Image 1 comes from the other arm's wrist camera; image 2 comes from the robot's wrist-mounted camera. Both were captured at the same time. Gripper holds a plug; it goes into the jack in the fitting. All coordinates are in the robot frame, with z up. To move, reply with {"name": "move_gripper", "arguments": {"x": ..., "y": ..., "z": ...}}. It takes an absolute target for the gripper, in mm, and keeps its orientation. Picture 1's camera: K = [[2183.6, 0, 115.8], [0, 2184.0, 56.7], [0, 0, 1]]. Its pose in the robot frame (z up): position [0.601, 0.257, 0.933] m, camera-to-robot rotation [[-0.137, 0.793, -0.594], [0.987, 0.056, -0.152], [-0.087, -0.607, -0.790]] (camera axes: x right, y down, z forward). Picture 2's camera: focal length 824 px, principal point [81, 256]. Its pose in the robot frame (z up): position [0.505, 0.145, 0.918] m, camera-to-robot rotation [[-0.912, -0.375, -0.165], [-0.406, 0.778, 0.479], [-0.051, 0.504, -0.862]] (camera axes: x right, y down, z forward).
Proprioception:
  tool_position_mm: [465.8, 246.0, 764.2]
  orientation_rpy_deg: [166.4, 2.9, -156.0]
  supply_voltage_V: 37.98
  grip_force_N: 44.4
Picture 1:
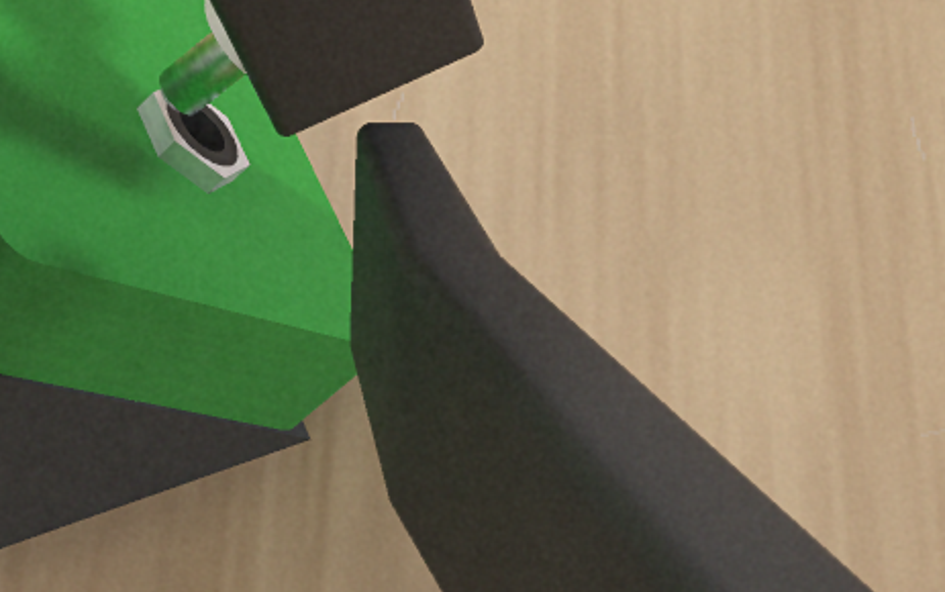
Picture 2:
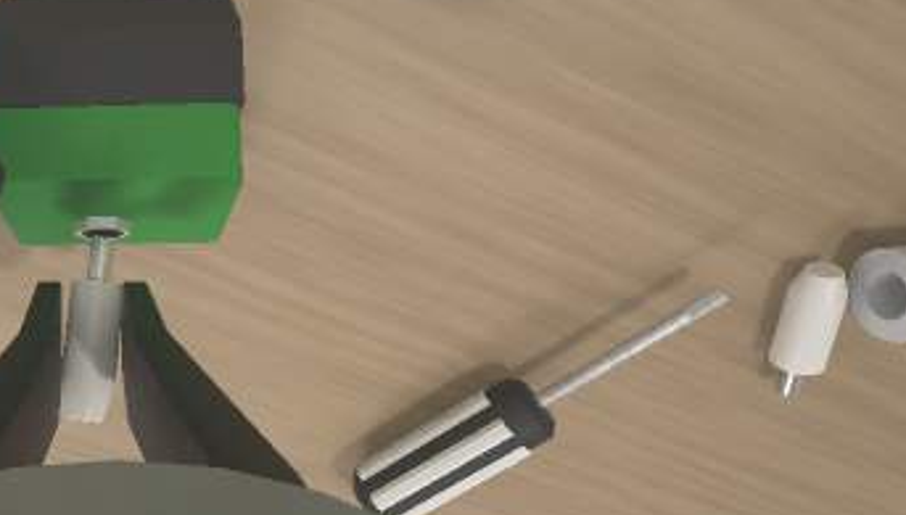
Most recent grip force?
44.4 N
